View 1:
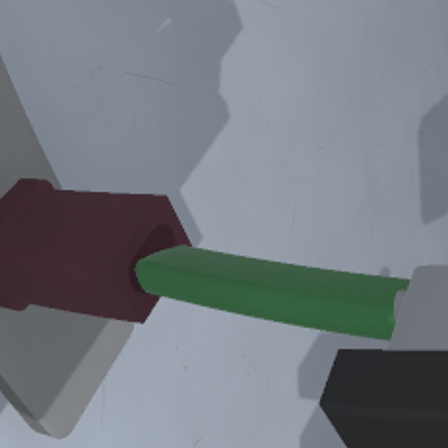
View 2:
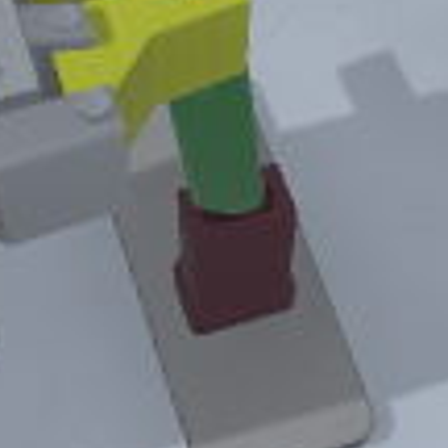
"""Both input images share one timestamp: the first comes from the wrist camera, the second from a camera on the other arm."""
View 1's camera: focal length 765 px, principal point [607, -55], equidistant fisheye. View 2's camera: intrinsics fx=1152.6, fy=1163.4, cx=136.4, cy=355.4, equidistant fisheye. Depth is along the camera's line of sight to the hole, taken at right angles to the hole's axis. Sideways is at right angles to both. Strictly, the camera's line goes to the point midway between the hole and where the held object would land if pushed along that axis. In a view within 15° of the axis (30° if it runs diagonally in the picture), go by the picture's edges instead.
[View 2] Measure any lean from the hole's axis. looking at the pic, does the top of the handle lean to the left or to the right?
left

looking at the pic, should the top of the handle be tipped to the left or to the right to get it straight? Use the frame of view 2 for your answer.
right

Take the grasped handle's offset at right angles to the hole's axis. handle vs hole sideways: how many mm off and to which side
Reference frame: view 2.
1.7 mm, left

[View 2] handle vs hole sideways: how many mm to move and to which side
1.7 mm, right

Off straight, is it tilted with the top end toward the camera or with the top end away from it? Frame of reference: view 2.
Top toward

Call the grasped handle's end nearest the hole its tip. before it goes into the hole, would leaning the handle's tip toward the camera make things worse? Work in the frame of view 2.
no

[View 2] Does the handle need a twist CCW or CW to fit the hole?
It needs a 23.1° twist CCW.

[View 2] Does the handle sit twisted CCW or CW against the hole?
It sits twisted 23.1° CW.
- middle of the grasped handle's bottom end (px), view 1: [151, 265]
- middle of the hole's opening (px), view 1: [153, 257]
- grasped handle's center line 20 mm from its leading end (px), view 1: [233, 282]
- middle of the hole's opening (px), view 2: [237, 202]
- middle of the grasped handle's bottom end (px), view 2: [229, 204]
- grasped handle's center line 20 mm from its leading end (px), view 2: [221, 160]
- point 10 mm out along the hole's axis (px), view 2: [238, 178]
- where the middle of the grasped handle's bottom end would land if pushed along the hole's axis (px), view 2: [229, 205]
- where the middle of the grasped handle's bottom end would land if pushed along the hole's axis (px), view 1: [149, 264]

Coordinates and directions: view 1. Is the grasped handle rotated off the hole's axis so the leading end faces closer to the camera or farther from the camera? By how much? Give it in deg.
3.0° farther

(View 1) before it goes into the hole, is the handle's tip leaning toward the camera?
no
